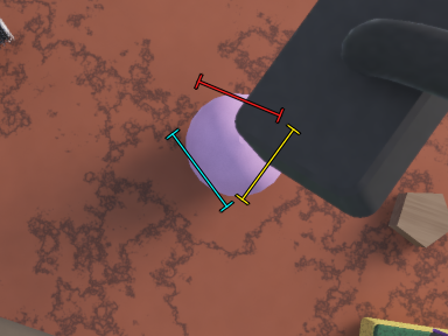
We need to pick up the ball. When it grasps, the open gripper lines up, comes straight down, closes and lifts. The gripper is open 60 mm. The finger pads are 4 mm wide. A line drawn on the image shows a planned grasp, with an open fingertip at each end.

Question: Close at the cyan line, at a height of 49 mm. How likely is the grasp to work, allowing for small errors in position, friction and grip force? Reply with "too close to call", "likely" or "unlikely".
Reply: unlikely
